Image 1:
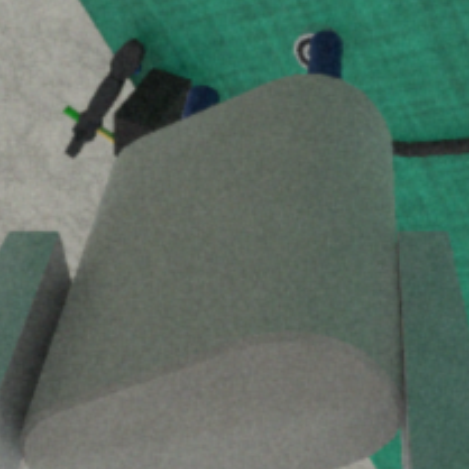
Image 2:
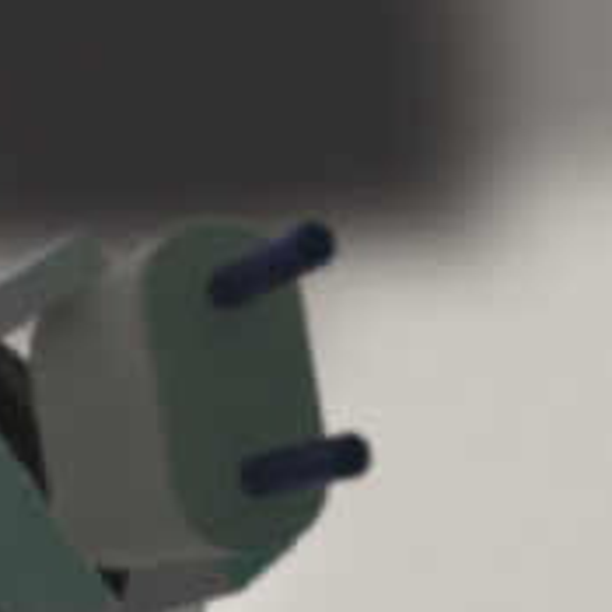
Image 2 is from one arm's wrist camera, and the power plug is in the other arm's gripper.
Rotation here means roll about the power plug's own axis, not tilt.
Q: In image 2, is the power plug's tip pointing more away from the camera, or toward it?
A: Toward
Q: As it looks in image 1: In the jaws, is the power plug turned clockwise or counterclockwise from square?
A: Counterclockwise
